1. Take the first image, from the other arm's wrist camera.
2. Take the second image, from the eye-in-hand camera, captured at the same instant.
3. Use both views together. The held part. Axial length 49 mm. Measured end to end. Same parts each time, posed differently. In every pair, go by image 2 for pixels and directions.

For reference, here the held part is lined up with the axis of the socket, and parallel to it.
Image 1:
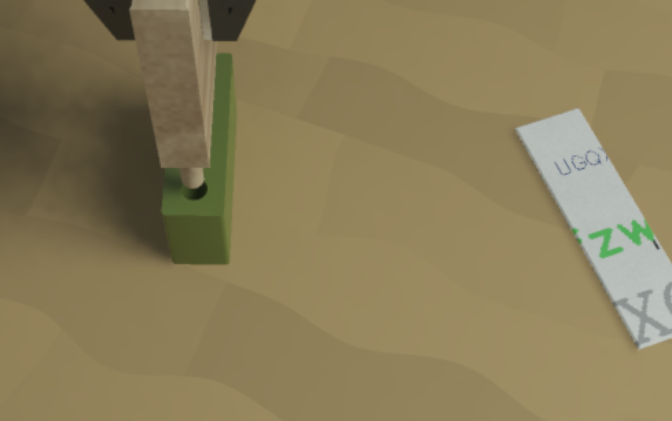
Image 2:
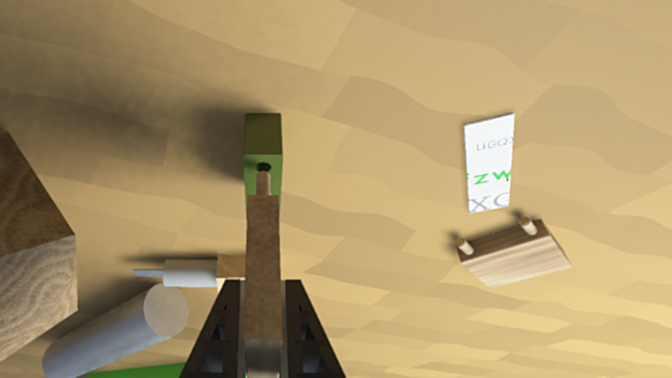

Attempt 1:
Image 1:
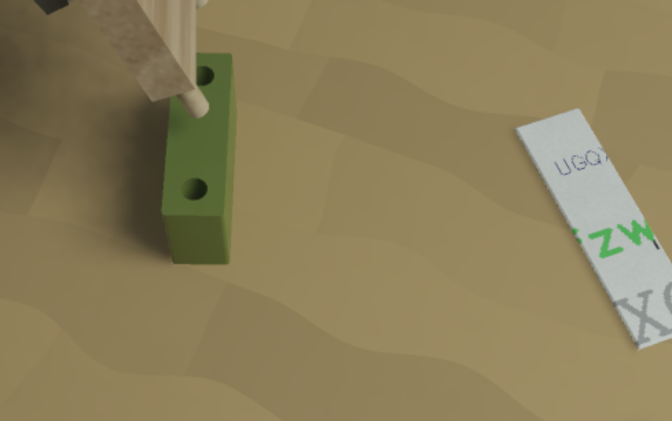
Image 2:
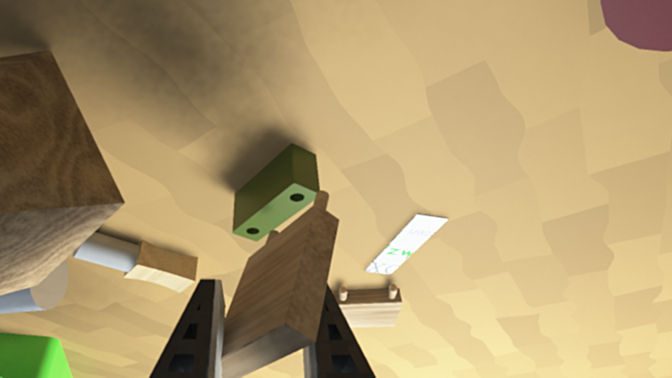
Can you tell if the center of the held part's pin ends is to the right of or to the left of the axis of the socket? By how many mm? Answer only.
Right, 8.3 mm

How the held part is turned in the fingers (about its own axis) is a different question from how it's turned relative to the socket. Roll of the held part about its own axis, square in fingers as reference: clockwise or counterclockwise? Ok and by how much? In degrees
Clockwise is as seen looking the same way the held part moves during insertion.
Clockwise, 33°

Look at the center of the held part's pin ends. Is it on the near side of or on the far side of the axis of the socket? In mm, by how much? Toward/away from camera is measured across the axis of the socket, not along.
Near side, 10.0 mm

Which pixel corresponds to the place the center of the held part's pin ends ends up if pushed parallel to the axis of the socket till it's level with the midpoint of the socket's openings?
[296, 198]

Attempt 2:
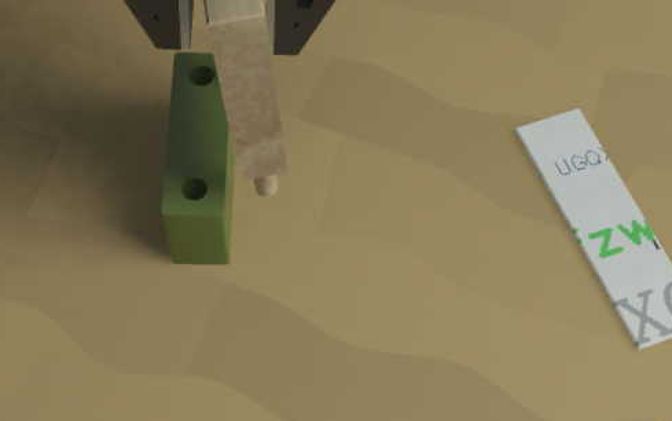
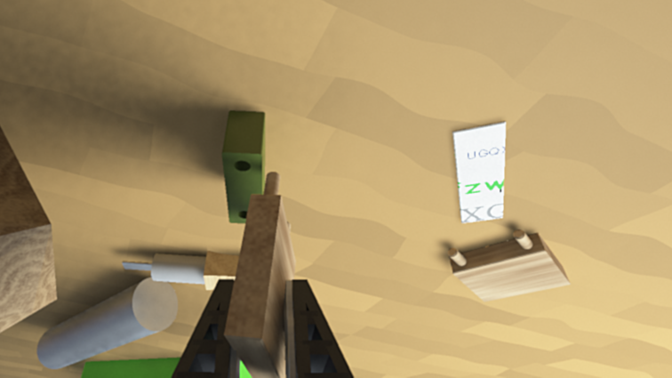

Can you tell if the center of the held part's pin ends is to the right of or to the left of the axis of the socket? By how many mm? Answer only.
Right, 11.7 mm

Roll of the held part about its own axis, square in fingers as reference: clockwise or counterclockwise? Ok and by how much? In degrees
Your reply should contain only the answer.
Counterclockwise, 9°

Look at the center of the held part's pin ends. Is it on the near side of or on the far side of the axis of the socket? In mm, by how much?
Far side, 0.8 mm

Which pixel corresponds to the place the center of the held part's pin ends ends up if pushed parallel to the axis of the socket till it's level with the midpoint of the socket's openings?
[279, 196]

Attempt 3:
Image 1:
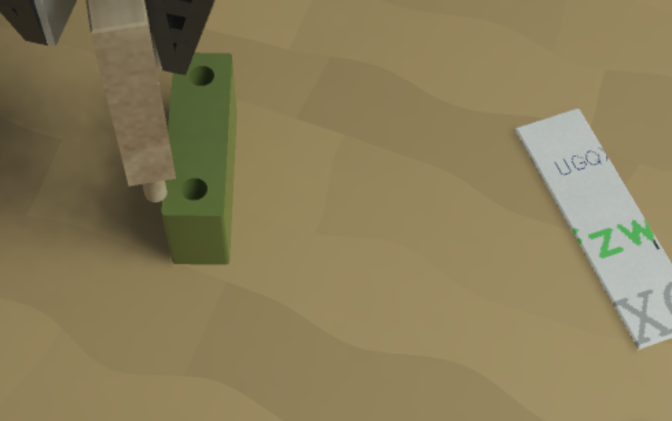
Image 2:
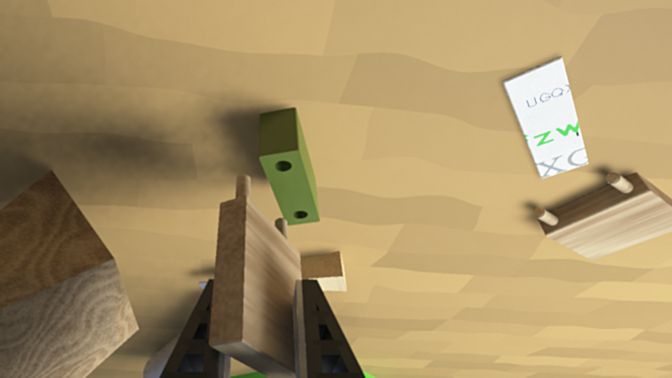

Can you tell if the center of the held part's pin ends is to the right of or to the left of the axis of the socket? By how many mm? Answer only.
Left, 9.3 mm

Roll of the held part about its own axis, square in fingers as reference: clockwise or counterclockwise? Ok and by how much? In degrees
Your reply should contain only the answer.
Counterclockwise, 26°

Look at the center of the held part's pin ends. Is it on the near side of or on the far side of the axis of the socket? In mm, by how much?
Far side, 3.7 mm

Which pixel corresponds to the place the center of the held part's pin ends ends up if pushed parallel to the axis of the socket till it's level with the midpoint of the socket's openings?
[263, 199]

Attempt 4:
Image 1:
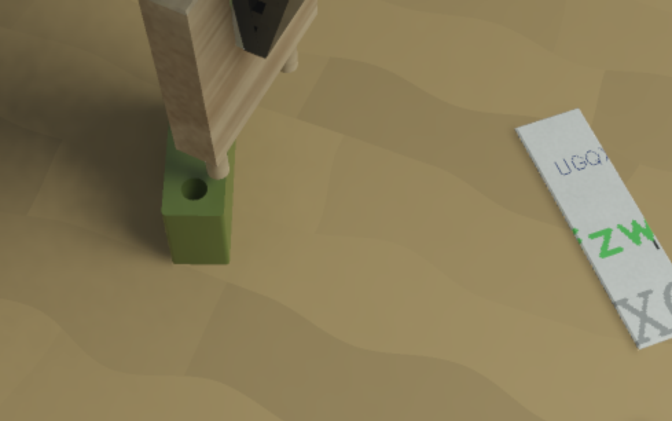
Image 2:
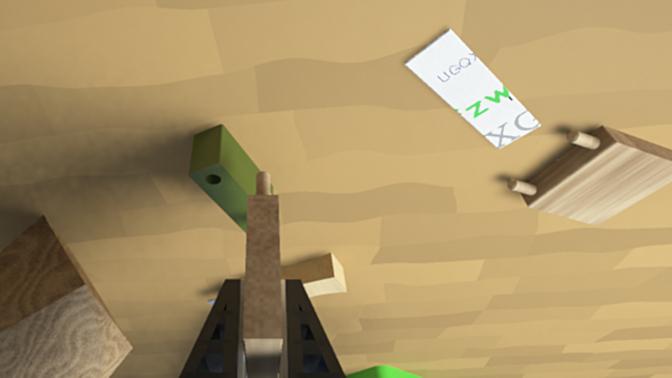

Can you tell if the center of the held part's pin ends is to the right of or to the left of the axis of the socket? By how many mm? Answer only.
Right, 9.3 mm

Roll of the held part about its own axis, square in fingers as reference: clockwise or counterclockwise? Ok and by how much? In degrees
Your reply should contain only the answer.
0°

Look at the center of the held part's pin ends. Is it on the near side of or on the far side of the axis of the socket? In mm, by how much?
Near side, 5.7 mm

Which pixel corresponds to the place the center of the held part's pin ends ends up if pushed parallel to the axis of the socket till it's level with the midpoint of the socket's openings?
[262, 191]

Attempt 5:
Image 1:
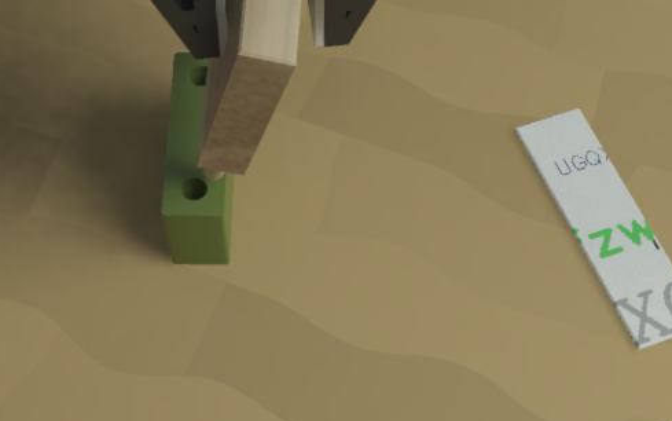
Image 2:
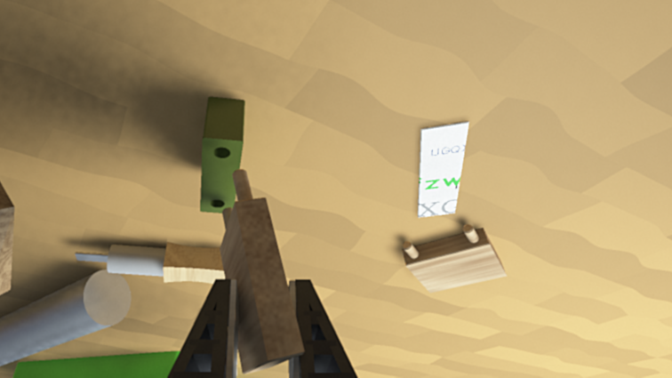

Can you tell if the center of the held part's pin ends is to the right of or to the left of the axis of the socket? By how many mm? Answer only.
Right, 4.5 mm

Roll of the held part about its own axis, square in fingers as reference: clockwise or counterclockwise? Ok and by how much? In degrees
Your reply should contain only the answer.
Clockwise, 11°

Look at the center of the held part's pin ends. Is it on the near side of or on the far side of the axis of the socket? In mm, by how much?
Near side, 1.6 mm

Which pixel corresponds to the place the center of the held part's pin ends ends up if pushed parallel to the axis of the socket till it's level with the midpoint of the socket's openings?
[233, 178]
